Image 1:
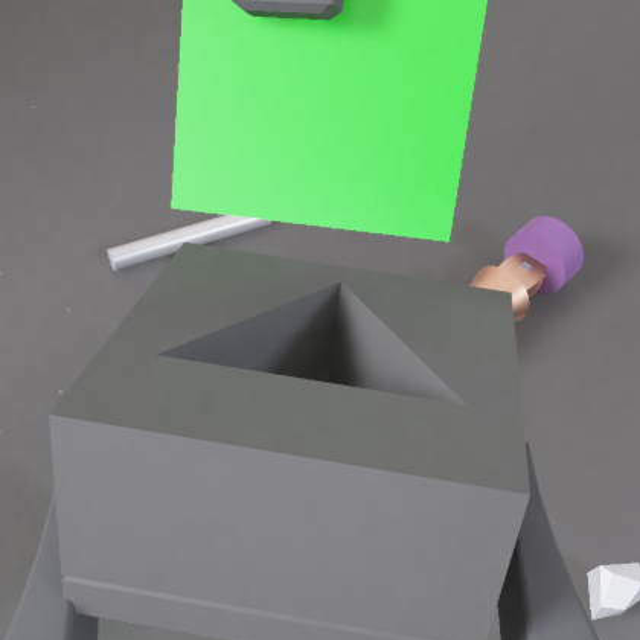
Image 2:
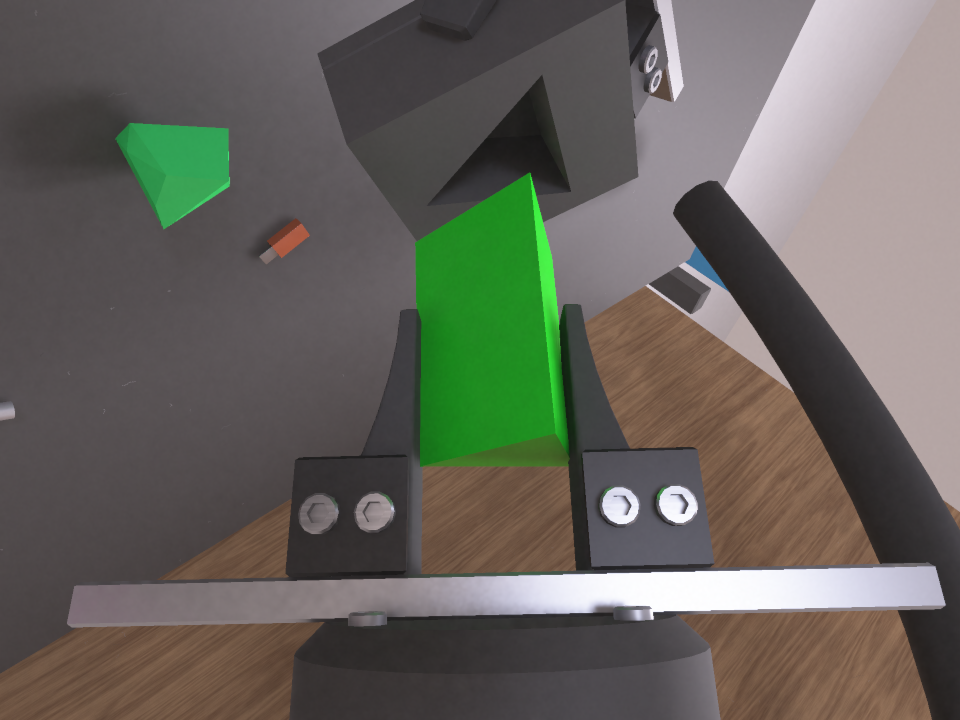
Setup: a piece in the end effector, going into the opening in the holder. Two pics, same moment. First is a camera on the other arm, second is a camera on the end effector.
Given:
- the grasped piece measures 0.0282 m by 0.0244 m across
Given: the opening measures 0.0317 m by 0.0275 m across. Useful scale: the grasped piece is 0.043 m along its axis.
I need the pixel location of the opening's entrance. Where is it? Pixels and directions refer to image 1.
x=321, y=342
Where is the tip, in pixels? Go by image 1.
x=319, y=224
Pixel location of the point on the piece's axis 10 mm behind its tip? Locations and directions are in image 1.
x=330, y=123
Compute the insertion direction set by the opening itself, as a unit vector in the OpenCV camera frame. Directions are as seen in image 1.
[-0.10, 0.79, 0.61]
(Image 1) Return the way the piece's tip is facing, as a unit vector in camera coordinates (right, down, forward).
[-0.11, 0.93, 0.35]
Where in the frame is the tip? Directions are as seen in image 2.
x=498, y=227
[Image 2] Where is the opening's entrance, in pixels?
x=513, y=163
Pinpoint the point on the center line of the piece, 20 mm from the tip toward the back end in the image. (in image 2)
x=505, y=326
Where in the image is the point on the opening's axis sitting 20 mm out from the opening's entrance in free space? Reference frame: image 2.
x=553, y=244
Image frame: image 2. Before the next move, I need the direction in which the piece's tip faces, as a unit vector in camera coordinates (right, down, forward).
[-0.05, -0.94, 0.35]
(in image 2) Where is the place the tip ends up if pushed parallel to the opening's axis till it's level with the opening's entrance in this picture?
x=481, y=188
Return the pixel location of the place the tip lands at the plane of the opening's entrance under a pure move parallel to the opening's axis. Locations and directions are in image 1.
x=309, y=312
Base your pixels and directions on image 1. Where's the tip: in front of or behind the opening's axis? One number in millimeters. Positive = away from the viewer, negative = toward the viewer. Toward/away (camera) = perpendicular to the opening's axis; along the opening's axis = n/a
8
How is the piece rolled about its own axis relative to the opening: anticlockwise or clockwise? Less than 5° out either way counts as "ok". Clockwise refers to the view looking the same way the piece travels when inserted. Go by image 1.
ok
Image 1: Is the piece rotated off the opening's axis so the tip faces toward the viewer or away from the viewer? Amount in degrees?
16.8° toward
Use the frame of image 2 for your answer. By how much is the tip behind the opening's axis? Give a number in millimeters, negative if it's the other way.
2
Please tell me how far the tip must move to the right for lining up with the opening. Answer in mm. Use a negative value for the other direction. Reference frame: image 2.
7
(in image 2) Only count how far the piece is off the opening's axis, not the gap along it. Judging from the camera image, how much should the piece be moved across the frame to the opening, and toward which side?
7 mm toward the right
